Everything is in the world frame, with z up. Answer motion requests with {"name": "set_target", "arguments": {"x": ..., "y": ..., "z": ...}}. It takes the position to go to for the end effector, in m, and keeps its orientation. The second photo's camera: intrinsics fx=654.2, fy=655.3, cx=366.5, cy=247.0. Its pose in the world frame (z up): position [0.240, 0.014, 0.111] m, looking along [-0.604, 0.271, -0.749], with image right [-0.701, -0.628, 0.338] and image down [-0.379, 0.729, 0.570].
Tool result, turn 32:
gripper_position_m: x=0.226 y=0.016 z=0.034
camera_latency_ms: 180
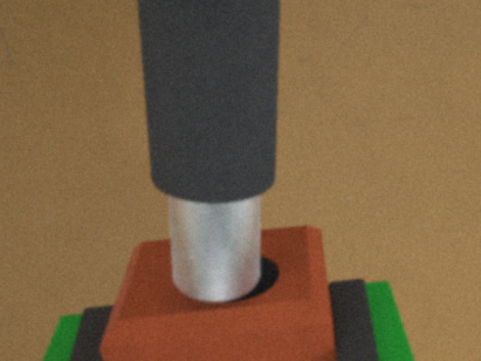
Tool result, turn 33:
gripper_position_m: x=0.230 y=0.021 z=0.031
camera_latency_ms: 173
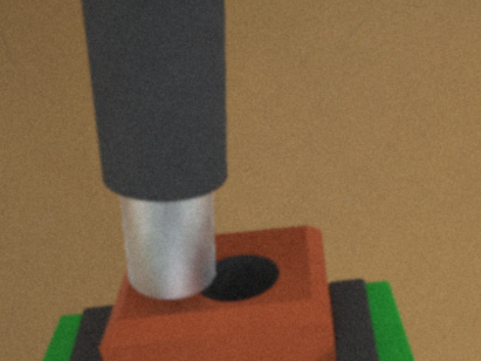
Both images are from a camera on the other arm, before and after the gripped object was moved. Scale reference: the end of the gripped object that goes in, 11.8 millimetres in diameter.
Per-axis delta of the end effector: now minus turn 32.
x=0.004 y=0.005 z=-0.003
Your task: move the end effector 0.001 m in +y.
{"name": "set_target", "arguments": {"x": 0.230, "y": 0.022, "z": 0.031}}
